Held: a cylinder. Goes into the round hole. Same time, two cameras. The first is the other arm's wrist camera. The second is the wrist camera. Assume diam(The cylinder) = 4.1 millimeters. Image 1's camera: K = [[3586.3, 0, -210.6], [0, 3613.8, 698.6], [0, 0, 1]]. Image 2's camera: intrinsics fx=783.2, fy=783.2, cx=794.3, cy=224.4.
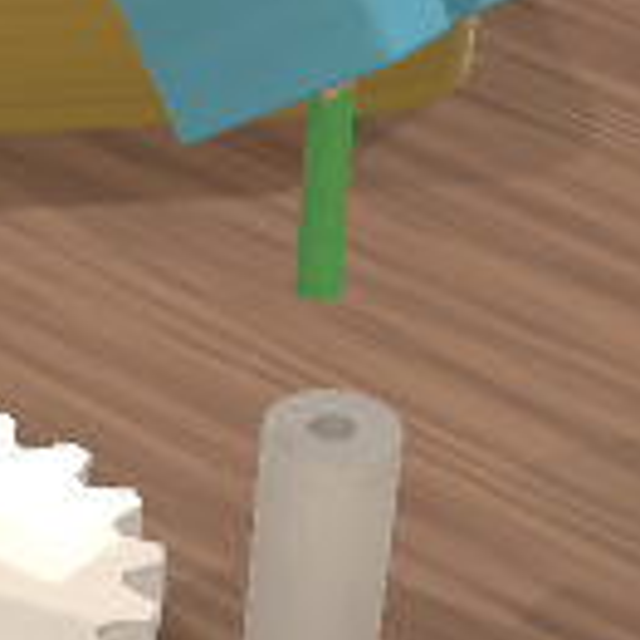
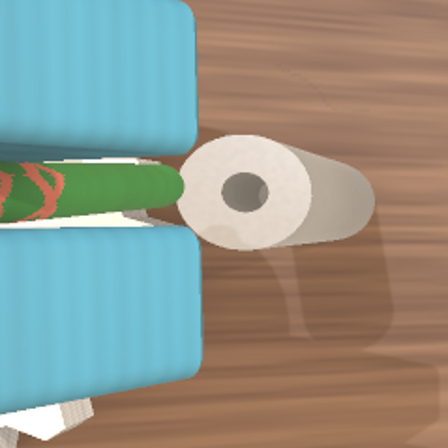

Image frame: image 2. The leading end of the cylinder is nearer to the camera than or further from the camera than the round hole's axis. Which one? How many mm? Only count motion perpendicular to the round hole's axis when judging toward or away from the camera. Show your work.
Image 2: leading end at (158, 185), round hole at (245, 192)
Image 1: leading end at (318, 288), round hole at (333, 427)
Let g be the gap along the axis, d the offset away from image 2's camera, and s the offset downward in image 2
s ≈ 0.2 mm
In image 2 it looks 6.7 mm out along the axis: 0.27 g + 0.96 d = 6.7
In image 1 it looks 12.3 mm out along the axis: 0.84 g + 0.35 d - 0.42 s = 12.3
Solving: g = 13.4 mm, d = 3.2 mm
Final answer: 3.2 mm further
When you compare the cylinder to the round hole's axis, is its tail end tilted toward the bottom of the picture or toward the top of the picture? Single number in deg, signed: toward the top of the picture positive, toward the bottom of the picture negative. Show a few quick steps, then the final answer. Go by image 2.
Leading end at (158, 185)
20 mm back along its center line: (37, 190)
If it were straight, that would be at (36, 174)
The difference has a component of 16.6 px toward the bottom of the picture
At about 14.25 px/mm, that's 16.6 / 14.25 = 1.2 mm
Its tail end leans asin(1.2 / 20) = 3° that way, so its leading end points toward the top of the picture
Final answer: -3
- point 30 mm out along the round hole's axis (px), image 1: (363, 139)
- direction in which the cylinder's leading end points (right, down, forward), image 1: [0.04, 0.76, 0.65]
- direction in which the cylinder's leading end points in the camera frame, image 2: [-0.34, -0.07, 0.94]
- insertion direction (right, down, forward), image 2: [-0.34, -0.01, 0.94]
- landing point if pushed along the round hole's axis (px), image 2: (210, 190)
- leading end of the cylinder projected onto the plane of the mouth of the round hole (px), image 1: (306, 413)
